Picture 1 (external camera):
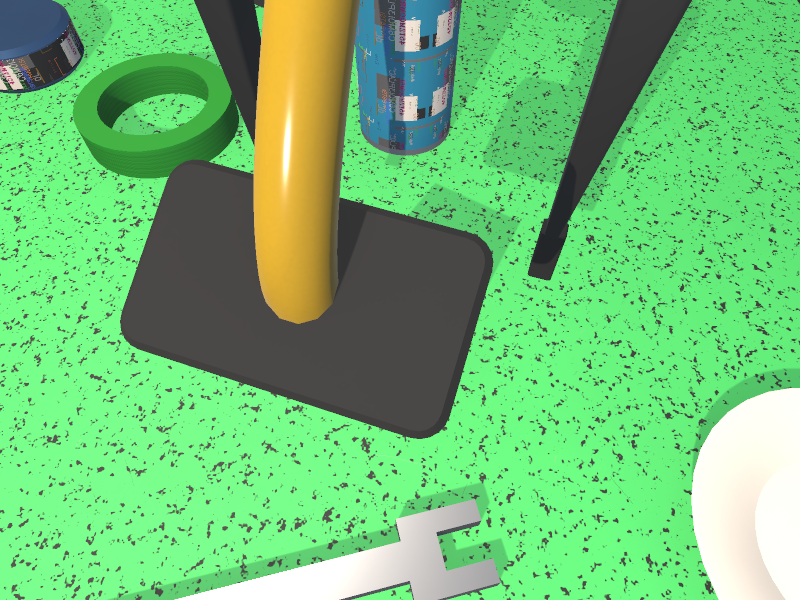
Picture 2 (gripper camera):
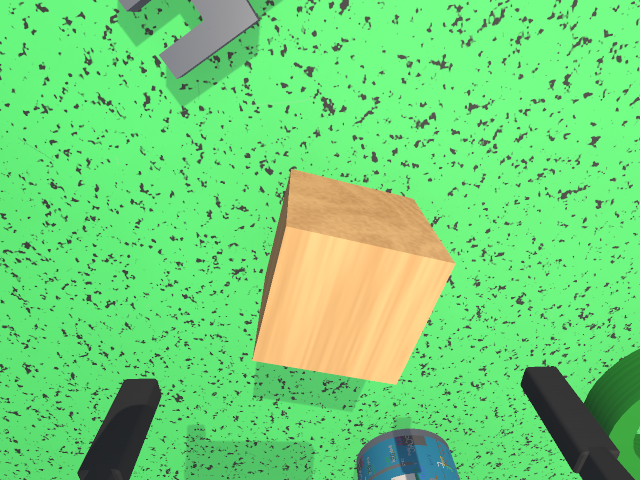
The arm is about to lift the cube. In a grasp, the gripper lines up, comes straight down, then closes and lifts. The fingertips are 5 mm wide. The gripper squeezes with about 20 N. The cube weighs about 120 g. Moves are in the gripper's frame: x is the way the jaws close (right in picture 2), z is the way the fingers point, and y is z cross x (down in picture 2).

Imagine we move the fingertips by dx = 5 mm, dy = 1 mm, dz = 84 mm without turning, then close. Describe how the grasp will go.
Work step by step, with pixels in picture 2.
Open fingertips: [226, 250] and [448, 246]
Their height above the table: 5 mm
Way in: clear.
The fingers overlap it by 54 mm from their tips.
Width at the pads: 62 mm
Once gripped, the pads press on it about 15° from head-on.
Weight: about 120 g
Center of mass: [341, 271], 3 mm horizontally from the middle of where it's gripped
The pads can hold that.
Answer: It's held firmly, and lifts cleanly.

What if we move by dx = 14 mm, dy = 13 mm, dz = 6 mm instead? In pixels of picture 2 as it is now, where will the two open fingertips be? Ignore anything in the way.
[218, 401] and [547, 391]

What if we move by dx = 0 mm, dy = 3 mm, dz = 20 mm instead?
[180, 346] and [491, 338]
